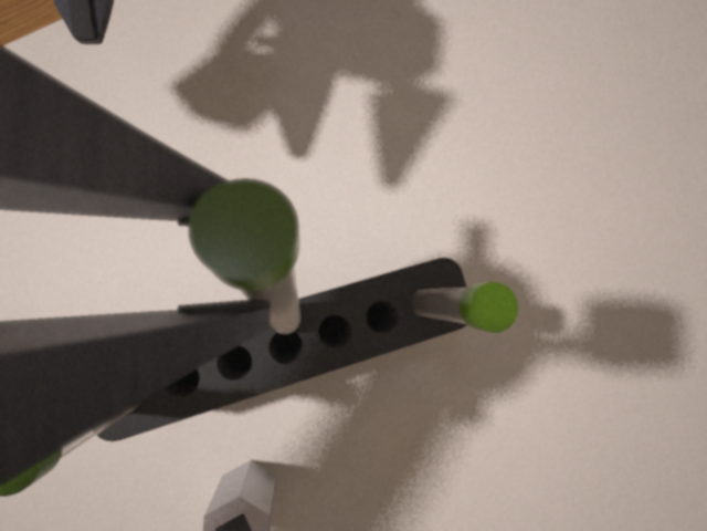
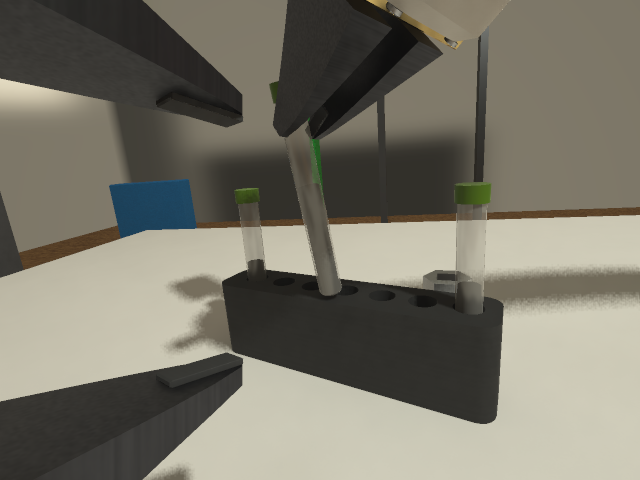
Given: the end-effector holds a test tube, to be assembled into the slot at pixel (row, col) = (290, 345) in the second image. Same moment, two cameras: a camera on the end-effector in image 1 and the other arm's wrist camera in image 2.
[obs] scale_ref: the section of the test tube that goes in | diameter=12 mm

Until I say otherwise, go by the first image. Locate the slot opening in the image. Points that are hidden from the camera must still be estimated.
(285, 346)
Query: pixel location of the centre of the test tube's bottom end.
(285, 318)
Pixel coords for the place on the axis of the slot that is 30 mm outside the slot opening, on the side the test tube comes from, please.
(281, 359)
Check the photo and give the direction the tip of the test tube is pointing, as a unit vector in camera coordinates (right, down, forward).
[-0.12, 0.26, 0.96]
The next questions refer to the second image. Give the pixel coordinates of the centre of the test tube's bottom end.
(331, 290)
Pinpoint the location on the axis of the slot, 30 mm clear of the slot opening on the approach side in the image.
(342, 237)
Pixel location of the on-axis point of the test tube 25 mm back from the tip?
(321, 247)
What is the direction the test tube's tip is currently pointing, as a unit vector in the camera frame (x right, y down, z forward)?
[0.20, 0.91, 0.36]
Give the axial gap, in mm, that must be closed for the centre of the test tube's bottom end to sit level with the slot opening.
3.9 mm
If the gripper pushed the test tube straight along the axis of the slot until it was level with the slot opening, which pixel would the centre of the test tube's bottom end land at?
(331, 297)
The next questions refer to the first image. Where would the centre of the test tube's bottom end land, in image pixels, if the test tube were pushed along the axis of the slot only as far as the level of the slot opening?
(286, 318)
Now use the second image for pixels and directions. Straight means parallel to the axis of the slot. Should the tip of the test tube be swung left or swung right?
It should be swung left.
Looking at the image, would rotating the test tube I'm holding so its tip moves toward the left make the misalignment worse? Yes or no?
No
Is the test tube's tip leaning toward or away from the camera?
It's leaning away from the camera.
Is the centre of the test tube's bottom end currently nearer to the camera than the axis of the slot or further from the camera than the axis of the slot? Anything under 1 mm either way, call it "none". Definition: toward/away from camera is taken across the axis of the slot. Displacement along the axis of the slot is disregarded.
nearer
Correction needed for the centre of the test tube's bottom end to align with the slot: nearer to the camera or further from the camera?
further
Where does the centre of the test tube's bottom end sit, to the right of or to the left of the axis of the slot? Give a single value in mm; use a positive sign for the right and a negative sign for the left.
-8.0
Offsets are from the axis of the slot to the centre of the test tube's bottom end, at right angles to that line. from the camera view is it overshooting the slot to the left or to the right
to the left
